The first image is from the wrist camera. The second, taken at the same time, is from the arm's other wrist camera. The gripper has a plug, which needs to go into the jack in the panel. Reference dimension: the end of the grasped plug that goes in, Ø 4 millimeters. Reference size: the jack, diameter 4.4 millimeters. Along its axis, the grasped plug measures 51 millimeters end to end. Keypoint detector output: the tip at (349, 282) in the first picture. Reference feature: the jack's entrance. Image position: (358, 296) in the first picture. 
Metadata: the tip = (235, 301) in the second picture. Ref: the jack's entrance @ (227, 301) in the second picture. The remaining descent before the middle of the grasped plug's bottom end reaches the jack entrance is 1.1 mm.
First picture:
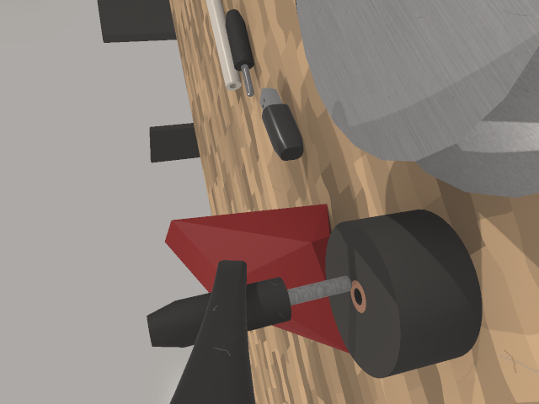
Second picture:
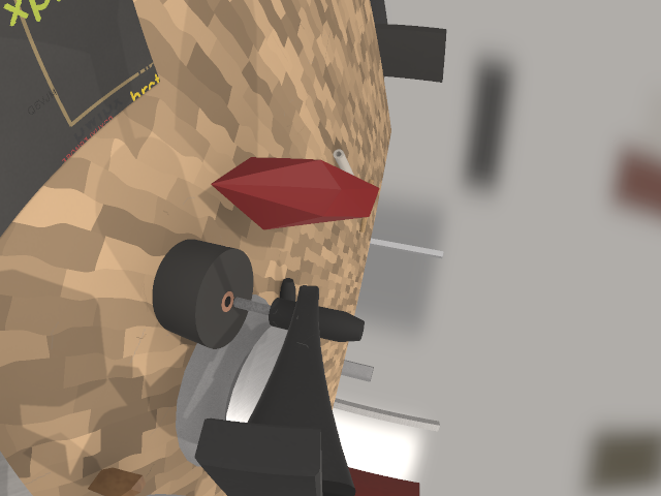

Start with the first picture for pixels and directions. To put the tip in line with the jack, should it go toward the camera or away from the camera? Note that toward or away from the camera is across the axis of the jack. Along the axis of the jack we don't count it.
Toward
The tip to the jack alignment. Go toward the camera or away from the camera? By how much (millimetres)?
1 mm toward
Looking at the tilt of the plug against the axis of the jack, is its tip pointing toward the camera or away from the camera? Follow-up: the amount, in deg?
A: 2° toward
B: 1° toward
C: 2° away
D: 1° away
A
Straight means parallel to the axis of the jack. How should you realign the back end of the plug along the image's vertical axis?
Tilt it up
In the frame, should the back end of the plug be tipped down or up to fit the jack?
up
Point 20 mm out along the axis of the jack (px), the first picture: (284, 312)
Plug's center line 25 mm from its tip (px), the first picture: (256, 305)
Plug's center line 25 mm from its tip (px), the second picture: (292, 316)
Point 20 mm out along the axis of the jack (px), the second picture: (273, 315)
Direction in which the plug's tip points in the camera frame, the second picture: [-0.95, -0.14, 0.27]
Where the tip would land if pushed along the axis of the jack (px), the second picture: (232, 301)
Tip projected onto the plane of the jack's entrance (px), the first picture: (353, 282)
